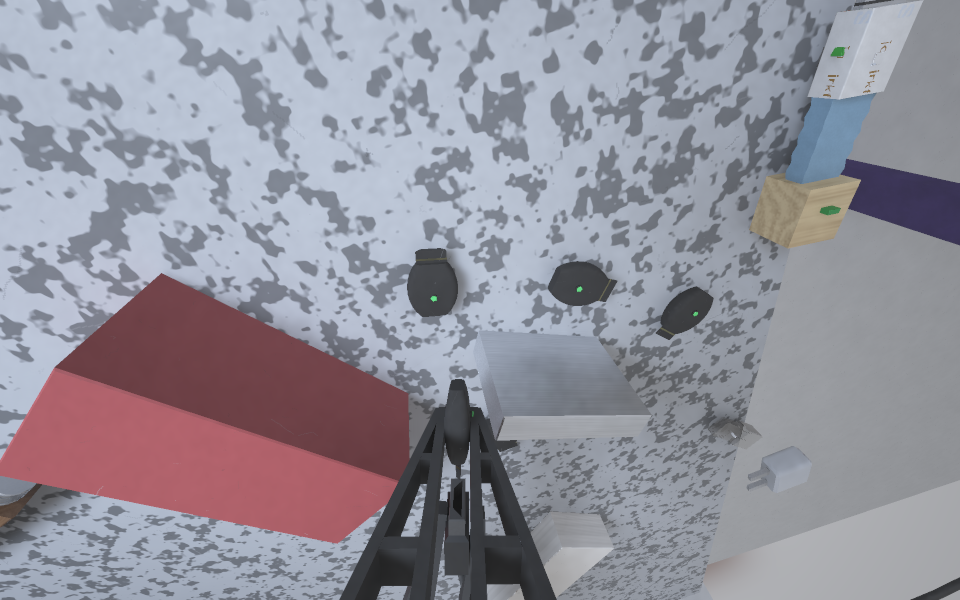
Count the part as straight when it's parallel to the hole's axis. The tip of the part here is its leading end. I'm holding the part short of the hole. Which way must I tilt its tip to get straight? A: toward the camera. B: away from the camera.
B
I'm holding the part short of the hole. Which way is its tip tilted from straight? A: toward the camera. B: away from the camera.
A
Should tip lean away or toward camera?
away
